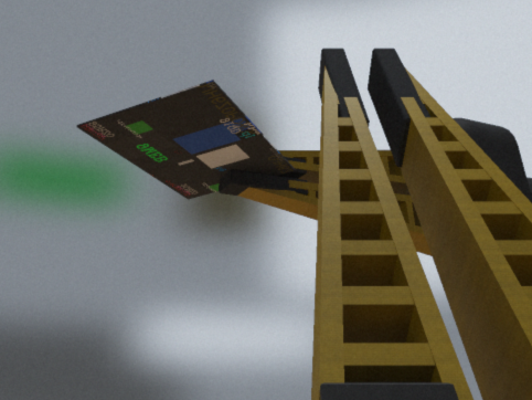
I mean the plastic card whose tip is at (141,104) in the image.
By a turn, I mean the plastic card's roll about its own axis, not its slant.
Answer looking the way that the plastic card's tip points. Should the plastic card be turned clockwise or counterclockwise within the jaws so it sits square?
counterclockwise
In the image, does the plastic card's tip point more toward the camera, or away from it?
toward
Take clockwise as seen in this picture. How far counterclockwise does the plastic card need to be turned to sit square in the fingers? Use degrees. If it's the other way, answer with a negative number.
-7
